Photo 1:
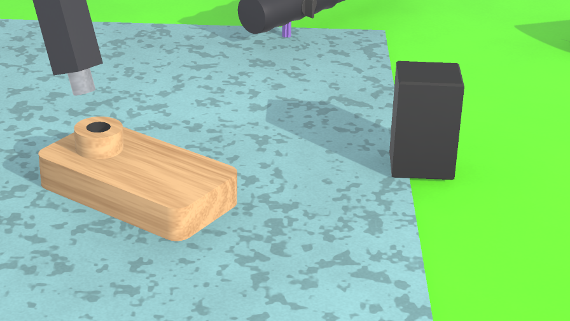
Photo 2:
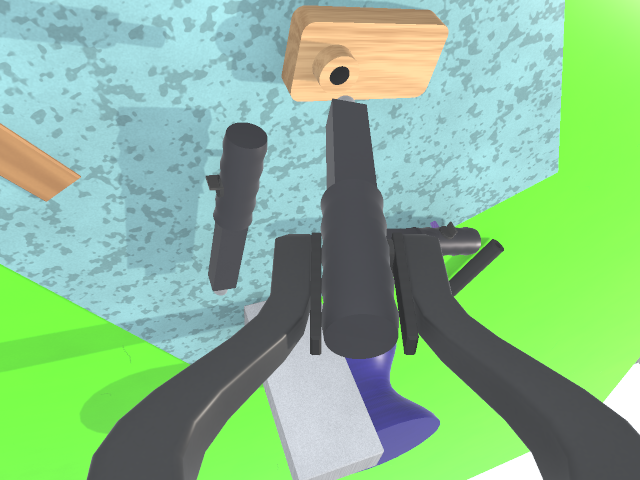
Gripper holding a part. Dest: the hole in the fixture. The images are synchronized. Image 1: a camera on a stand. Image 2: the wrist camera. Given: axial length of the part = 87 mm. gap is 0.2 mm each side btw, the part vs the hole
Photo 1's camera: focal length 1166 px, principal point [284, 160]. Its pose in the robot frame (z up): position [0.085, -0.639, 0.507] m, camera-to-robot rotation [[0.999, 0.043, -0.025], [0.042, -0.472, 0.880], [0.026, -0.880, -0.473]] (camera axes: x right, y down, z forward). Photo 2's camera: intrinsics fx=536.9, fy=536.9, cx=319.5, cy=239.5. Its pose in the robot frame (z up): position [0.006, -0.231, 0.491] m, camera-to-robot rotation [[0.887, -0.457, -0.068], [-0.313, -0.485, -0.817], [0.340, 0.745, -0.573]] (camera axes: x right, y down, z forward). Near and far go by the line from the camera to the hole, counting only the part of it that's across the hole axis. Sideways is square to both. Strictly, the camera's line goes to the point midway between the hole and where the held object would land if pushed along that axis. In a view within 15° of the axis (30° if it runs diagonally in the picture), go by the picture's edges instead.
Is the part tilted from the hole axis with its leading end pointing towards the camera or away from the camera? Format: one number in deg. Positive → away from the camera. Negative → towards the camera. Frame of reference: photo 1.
-18.6
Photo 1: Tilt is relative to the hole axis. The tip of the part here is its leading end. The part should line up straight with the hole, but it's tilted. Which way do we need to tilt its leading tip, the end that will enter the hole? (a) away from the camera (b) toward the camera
a
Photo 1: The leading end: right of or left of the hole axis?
Left
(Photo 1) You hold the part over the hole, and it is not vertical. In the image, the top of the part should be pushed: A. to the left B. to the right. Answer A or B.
B
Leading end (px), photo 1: [84, 92]
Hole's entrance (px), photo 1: [98, 127]
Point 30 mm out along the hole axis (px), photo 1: [92, 27]
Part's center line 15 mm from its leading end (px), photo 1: [70, 39]
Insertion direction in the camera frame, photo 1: [-0.03, 0.88, 0.47]
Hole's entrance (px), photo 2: [339, 75]
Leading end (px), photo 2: [345, 104]
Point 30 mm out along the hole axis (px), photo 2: [377, 136]
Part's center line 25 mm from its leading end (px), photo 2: [348, 150]
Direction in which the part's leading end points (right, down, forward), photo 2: [0.00, -0.68, 0.73]
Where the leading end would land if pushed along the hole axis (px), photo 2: [332, 83]
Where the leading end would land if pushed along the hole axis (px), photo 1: [86, 128]
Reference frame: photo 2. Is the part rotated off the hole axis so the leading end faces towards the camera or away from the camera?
Away
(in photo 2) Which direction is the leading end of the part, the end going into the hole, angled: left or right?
right
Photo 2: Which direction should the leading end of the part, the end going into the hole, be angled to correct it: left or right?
left
